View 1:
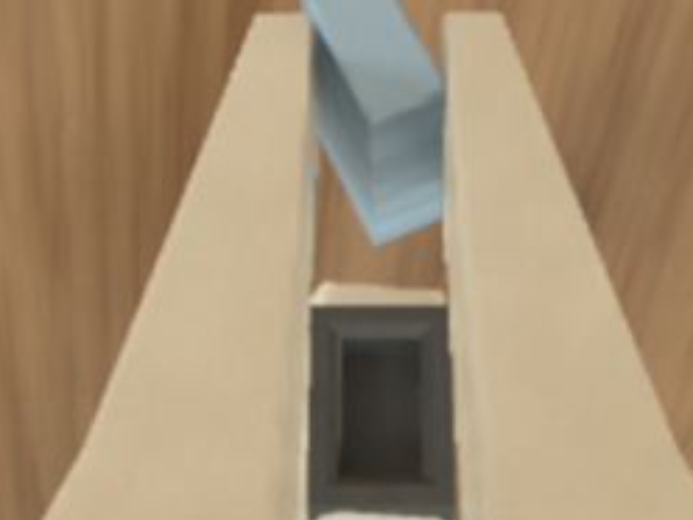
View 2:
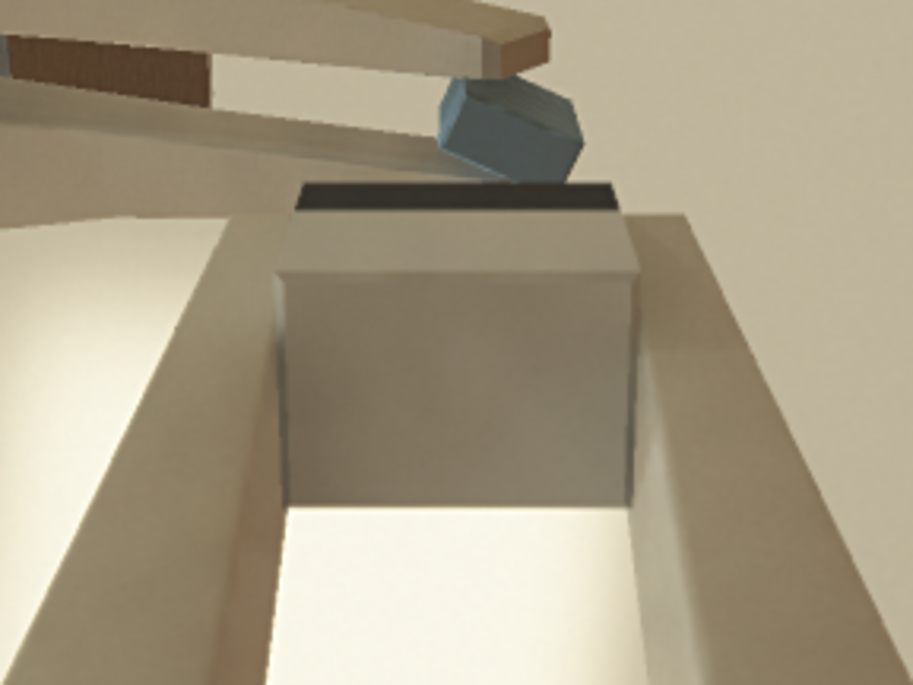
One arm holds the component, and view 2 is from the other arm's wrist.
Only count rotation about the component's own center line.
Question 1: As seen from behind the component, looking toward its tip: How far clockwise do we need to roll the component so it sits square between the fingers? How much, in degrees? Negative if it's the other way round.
24.5
